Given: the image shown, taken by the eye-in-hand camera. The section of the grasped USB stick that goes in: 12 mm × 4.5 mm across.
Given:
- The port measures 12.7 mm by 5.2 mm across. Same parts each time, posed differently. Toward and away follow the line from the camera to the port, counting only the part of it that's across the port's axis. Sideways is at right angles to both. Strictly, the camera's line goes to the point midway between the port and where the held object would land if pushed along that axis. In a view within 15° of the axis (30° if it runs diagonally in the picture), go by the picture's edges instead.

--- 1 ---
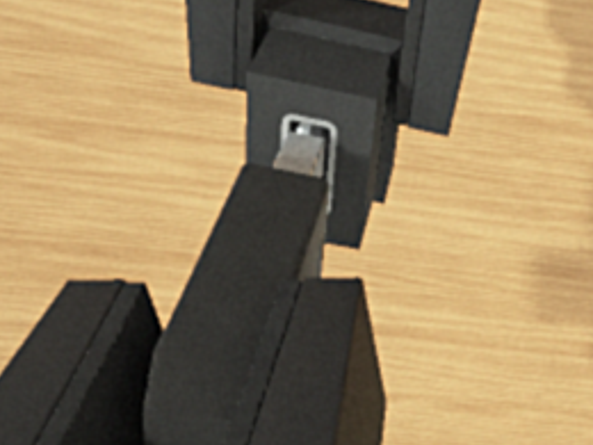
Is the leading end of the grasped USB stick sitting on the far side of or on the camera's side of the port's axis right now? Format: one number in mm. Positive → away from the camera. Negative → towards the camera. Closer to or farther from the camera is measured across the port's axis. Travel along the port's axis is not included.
0
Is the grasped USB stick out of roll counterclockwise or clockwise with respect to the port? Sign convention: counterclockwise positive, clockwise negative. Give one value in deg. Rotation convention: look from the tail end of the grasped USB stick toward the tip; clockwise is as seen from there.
0
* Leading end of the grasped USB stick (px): [304, 175]
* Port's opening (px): [307, 167]
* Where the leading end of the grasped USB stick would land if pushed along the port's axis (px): [307, 167]
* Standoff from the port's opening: 2 mm

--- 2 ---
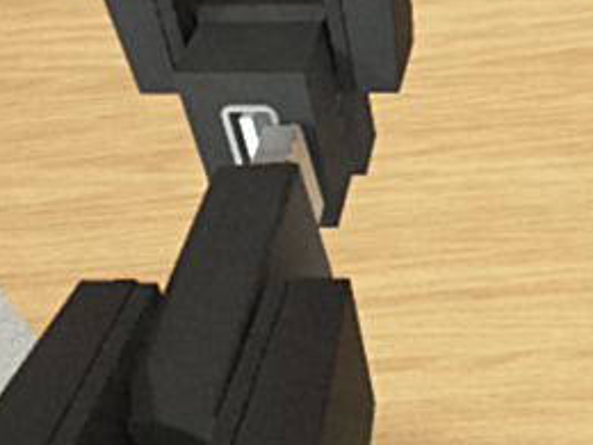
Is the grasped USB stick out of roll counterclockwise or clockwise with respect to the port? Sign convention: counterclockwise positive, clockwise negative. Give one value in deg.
3
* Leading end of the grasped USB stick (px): [294, 166]
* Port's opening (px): [260, 155]
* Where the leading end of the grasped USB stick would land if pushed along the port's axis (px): [297, 159]
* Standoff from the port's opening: 2 mm

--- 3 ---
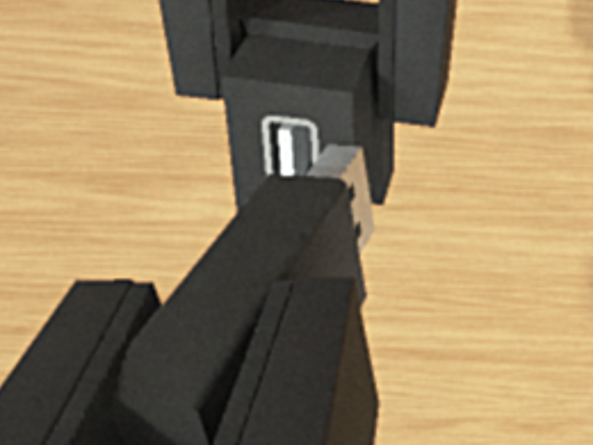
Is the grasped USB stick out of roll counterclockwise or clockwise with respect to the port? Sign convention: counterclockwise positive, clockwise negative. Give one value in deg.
8
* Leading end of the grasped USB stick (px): [352, 188]
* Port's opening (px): [292, 168]
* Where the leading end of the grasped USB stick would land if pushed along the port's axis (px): [354, 183]
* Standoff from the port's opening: 1 mm

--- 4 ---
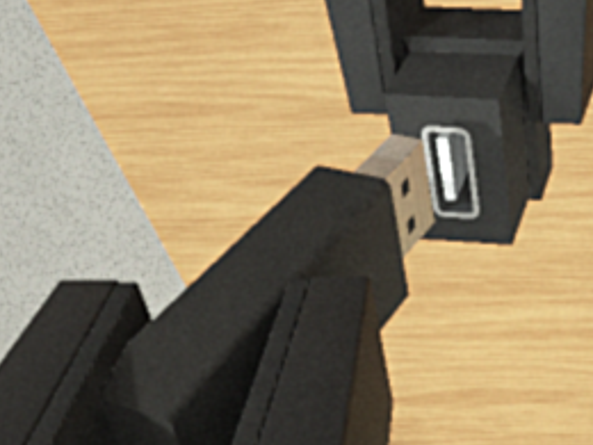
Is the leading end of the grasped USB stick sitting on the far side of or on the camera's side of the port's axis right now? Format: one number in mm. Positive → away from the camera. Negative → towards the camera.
-5
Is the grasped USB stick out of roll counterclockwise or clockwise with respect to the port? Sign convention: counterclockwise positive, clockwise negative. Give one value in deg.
-1
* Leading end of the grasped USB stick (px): [413, 178]
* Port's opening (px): [451, 173]
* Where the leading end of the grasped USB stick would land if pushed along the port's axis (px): [438, 131]
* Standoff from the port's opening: 12 mm

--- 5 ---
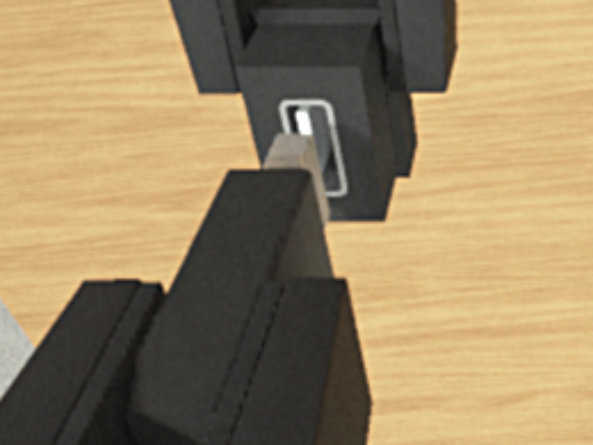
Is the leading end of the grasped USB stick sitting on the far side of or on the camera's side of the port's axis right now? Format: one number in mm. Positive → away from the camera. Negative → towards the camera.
0
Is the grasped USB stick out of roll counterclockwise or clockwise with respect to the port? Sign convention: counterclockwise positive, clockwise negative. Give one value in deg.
0
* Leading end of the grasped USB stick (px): [304, 175]
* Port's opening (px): [314, 149]
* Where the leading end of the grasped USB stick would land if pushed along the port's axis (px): [314, 149]
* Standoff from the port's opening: 7 mm

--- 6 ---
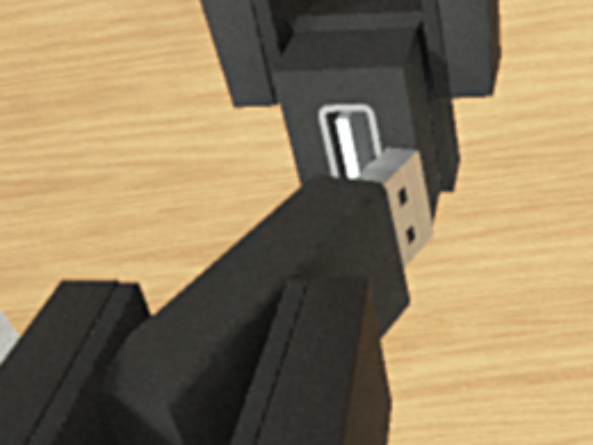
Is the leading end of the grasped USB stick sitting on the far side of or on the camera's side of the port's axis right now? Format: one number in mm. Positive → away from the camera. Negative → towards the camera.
1
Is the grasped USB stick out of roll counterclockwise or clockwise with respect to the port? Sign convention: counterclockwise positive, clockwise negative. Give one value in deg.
1
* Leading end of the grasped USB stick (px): [411, 191]
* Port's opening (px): [355, 158]
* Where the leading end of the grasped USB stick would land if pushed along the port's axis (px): [412, 188]
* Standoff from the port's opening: 1 mm

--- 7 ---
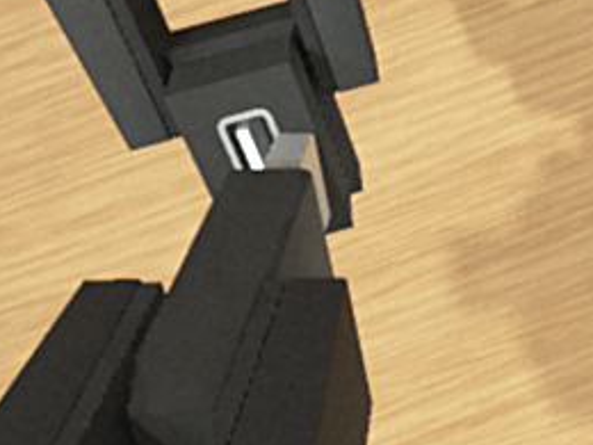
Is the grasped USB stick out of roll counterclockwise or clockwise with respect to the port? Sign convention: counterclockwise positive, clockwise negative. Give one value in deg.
-11
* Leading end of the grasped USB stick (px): [304, 175]
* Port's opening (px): [263, 166]
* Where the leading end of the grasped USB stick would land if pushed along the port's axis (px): [304, 169]
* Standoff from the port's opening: 2 mm

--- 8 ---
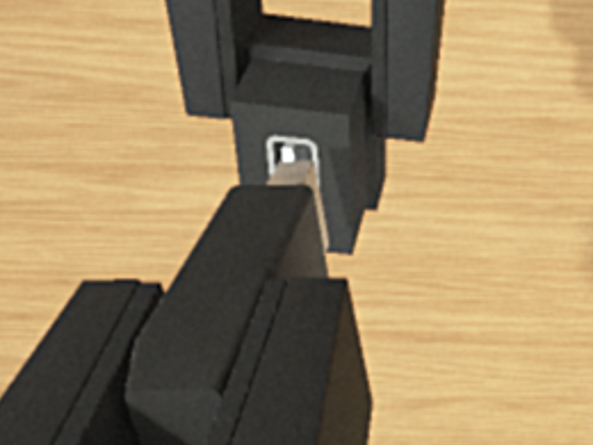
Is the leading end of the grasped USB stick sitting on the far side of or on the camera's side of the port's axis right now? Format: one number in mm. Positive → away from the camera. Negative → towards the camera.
-5
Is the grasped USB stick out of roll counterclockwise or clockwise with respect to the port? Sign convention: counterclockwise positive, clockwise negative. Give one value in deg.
8
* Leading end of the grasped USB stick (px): [304, 203]
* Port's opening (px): [294, 183]
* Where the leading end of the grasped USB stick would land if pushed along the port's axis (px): [320, 159]
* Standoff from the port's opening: 11 mm
